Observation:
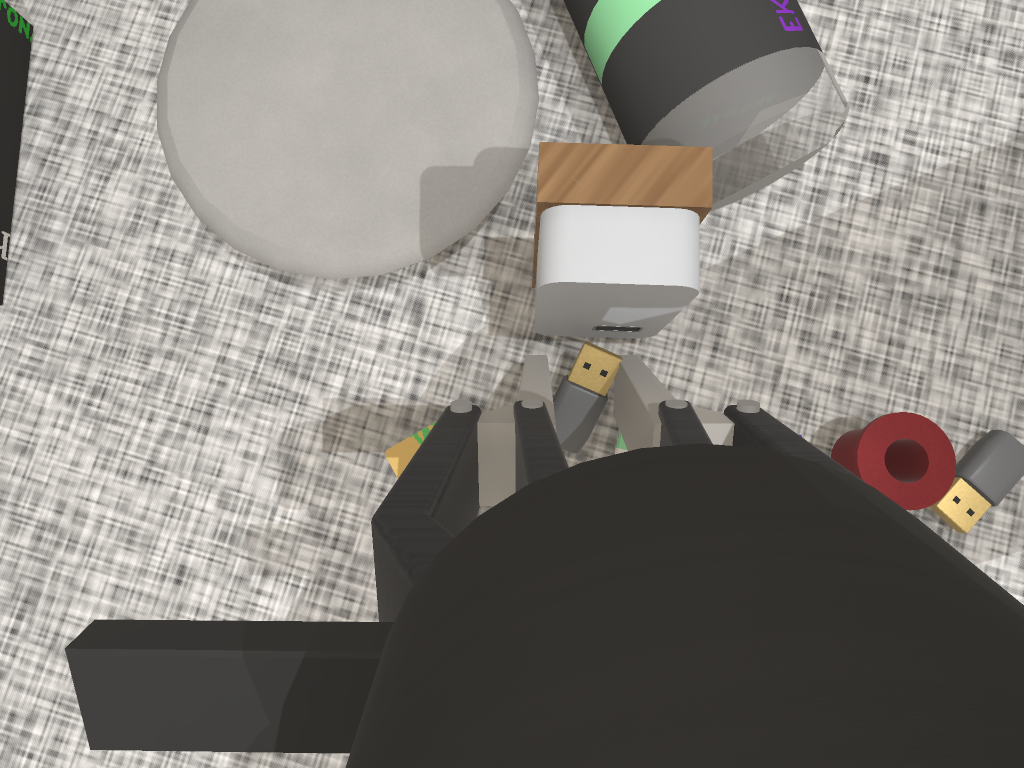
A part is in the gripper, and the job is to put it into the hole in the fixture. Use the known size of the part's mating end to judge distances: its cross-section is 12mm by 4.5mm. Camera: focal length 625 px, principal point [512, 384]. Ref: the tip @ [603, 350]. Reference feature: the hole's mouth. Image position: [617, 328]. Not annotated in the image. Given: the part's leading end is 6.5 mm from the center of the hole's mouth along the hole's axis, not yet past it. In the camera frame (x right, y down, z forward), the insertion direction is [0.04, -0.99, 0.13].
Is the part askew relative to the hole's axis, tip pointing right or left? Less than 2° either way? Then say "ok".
Right

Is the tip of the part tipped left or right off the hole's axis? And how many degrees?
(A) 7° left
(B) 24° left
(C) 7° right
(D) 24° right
D

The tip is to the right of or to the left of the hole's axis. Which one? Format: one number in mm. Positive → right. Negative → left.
-3.9

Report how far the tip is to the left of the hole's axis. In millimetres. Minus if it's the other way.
3.9
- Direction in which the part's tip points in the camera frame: [0.38, -0.87, -0.31]

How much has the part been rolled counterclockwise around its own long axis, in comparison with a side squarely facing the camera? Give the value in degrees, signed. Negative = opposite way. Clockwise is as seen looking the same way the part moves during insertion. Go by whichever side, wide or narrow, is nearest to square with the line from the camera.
-7

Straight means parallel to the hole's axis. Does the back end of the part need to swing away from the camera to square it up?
No

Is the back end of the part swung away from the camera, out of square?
Yes

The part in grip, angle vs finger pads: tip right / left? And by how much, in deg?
Right, 23°
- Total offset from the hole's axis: 3.9 mm
